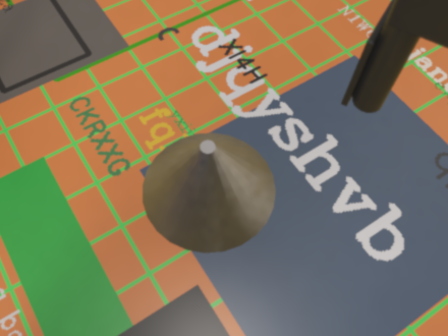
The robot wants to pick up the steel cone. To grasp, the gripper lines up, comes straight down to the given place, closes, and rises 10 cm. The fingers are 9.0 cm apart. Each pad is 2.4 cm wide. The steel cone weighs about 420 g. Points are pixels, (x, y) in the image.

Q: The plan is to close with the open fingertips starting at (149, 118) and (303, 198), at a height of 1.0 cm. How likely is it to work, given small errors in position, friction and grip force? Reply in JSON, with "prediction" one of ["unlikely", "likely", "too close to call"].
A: {"prediction": "unlikely"}
